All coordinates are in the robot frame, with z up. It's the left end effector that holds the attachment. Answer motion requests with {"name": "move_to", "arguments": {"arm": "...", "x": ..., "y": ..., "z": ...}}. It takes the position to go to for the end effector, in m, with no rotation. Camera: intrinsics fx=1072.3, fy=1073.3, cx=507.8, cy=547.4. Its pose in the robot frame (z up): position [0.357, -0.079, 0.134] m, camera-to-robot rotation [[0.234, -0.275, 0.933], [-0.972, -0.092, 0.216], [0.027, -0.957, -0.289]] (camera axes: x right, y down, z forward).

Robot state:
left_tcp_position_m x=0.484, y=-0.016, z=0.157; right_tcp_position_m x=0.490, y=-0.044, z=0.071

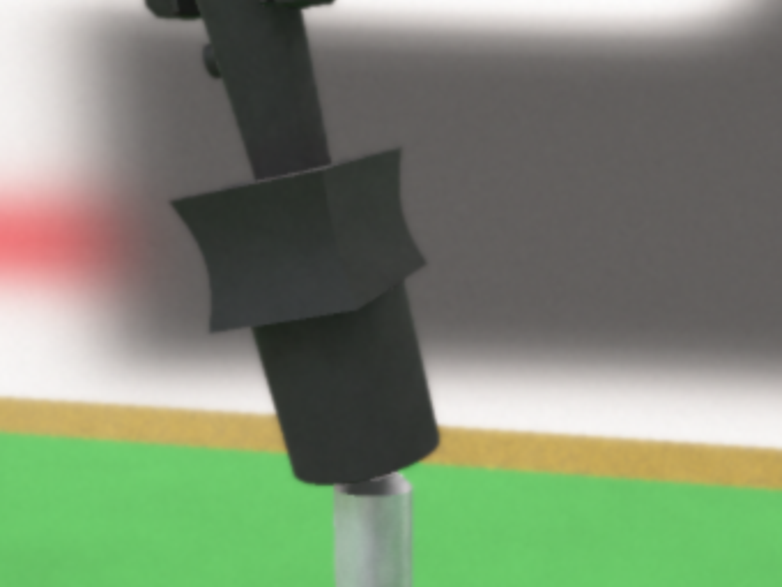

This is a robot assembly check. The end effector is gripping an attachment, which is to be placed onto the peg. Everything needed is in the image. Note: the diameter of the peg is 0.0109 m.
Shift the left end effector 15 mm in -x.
{"name": "move_to", "arguments": {"arm": "left", "x": 0.469, "y": -0.016, "z": 0.157}}
